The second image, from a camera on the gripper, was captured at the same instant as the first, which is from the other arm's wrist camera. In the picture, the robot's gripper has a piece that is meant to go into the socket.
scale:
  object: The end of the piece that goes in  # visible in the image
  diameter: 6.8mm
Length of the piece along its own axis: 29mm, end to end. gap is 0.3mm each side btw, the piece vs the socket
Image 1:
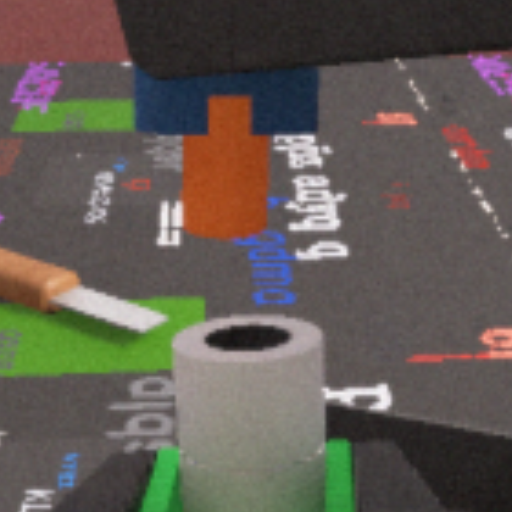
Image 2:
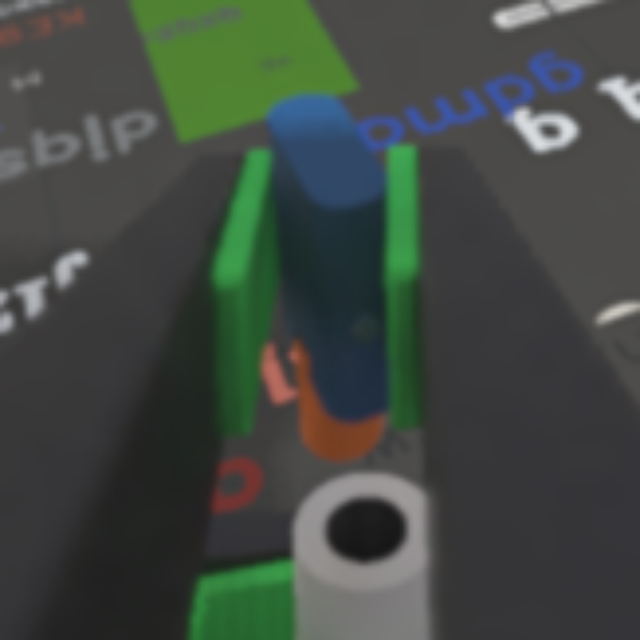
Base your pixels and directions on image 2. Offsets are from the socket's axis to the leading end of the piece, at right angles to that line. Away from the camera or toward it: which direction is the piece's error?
Away from the camera.

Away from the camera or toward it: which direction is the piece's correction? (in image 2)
Toward the camera.

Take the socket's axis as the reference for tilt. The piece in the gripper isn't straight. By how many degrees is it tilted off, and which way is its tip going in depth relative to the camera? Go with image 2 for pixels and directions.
5°, tip away from the camera

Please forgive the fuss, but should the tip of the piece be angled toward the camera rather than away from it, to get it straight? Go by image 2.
Yes

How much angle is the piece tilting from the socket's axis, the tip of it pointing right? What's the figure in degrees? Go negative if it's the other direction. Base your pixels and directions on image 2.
2

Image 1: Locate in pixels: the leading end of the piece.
(224, 227)

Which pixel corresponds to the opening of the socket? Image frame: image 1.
(247, 337)

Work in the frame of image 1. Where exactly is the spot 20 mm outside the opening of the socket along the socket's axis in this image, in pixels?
(237, 98)

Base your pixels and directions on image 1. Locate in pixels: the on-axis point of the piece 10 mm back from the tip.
(226, 104)

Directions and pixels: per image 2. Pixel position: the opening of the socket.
(366, 528)

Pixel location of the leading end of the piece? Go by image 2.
(342, 429)

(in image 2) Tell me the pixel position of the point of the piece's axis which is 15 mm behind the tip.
(334, 291)

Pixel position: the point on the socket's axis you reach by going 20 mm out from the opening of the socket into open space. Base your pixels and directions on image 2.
(364, 338)

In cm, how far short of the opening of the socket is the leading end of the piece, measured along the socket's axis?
0.99 cm

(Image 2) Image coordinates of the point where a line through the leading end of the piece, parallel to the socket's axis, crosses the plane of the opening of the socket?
(343, 520)

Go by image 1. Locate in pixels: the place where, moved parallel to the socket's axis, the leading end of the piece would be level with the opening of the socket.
(229, 344)

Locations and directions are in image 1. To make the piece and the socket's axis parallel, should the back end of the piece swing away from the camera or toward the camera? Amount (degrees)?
3° away
